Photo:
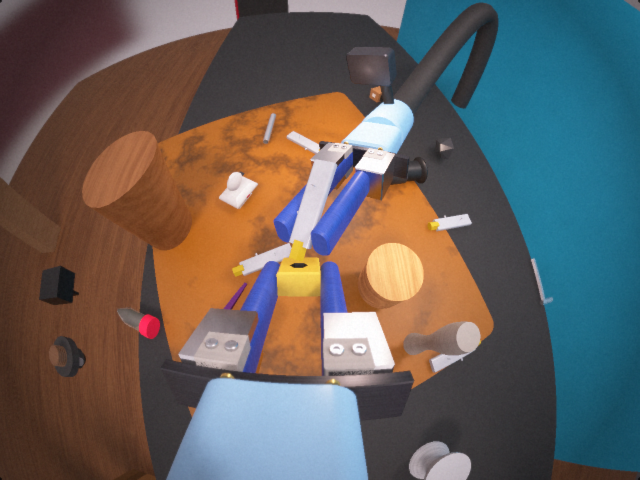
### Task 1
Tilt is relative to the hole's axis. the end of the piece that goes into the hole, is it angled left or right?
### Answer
left
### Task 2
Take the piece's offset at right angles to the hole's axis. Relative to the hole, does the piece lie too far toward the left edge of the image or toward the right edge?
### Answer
It lies too far toward the left edge.
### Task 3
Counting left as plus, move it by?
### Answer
-2 mm
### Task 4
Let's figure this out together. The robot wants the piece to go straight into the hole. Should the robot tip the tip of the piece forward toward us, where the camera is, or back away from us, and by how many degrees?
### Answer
Back away from us, 7 degrees.
